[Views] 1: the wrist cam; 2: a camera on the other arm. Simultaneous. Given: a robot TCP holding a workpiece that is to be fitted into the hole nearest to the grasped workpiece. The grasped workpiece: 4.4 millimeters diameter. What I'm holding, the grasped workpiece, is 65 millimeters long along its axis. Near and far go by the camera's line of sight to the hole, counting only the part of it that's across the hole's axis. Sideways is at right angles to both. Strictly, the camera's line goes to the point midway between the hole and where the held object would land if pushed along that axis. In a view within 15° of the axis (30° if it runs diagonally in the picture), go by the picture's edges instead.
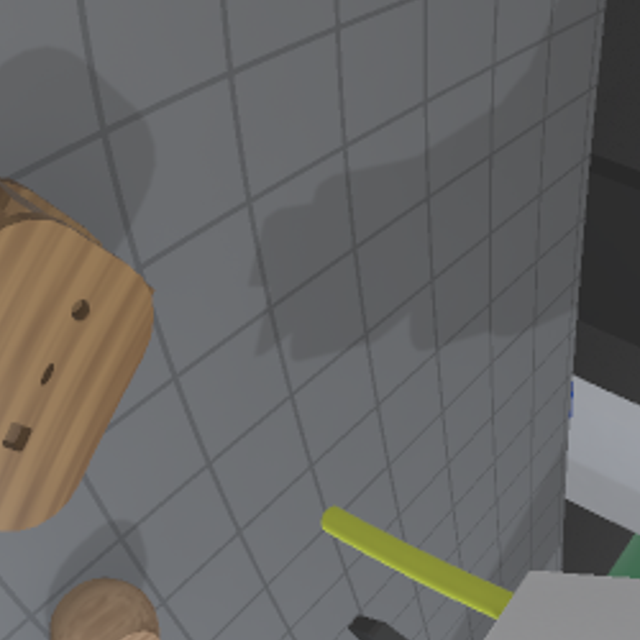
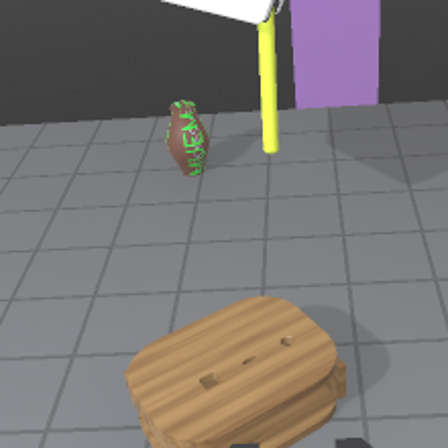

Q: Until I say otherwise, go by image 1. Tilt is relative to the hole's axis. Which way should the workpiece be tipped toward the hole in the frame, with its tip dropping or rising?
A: rising
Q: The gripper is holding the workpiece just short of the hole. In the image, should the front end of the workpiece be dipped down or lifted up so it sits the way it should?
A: up
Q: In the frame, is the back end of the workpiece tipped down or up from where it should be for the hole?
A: up
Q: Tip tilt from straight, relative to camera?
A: 8° away from the camera.
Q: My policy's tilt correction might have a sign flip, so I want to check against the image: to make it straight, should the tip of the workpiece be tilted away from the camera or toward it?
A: The tip should be tilted toward the camera.
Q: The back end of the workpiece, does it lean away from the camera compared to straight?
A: No
